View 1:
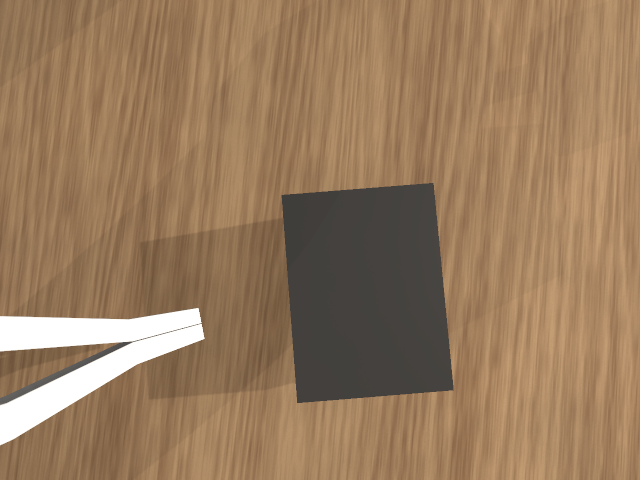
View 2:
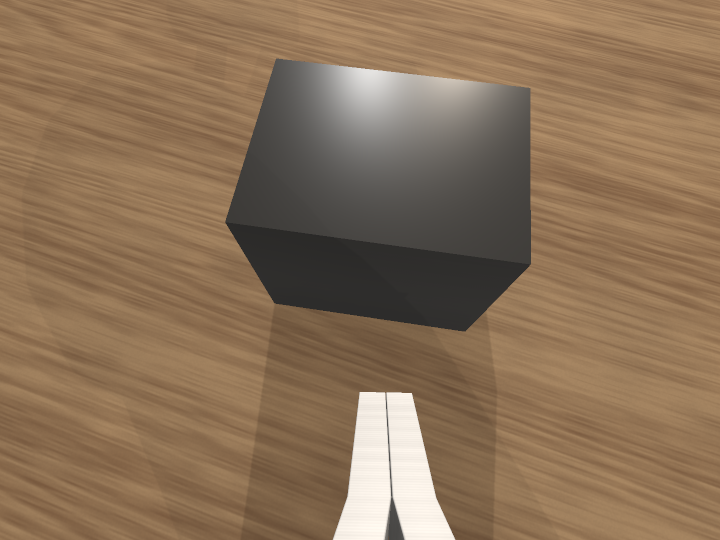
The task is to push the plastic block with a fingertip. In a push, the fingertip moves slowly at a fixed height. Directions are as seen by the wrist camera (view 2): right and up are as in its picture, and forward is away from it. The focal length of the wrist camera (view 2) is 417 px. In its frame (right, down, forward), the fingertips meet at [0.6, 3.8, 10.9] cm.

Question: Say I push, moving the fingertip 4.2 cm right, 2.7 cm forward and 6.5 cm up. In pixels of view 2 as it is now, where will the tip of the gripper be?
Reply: [507, 185]

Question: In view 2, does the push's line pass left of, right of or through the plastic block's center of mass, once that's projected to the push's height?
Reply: Right of it

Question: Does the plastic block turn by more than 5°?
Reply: Yes.
